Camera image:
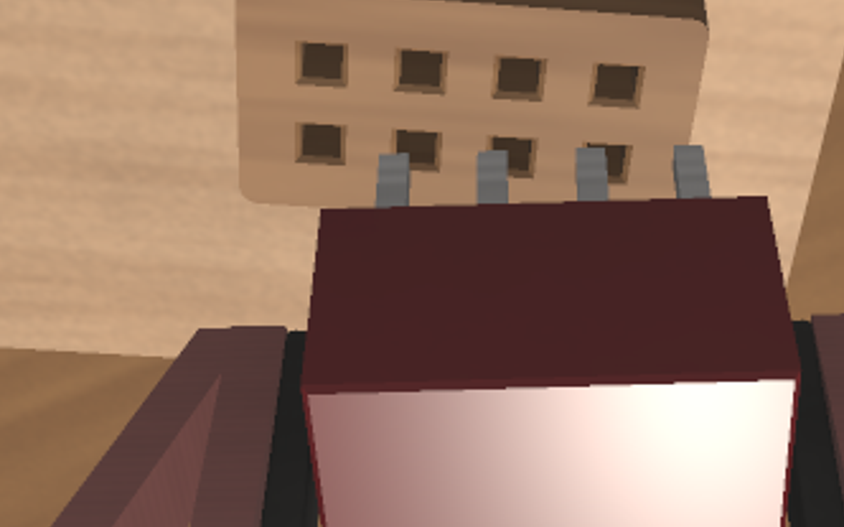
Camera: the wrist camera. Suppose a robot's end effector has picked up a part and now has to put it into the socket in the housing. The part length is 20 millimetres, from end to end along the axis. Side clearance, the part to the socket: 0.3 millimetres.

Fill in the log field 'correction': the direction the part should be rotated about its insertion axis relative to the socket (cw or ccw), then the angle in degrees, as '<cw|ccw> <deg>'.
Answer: cw 6

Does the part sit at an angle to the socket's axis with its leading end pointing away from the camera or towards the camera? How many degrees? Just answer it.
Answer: 2° away

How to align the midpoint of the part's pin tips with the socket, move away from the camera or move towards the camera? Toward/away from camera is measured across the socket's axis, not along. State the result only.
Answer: Towards

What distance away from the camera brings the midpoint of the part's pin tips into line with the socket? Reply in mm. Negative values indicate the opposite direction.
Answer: -4

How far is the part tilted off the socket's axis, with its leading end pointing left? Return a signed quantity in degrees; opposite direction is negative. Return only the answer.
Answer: 1

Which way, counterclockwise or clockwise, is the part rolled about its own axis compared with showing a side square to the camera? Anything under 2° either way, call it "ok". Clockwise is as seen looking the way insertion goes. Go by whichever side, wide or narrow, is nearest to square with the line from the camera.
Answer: ok
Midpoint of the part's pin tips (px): (542, 200)
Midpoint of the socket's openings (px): (466, 115)
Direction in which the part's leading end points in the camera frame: [-0.03, -0.66, 0.75]
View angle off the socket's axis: 36°
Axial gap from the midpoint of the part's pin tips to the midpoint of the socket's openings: 3 mm
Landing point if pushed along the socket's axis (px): (541, 170)
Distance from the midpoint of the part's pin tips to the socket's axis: 5 mm
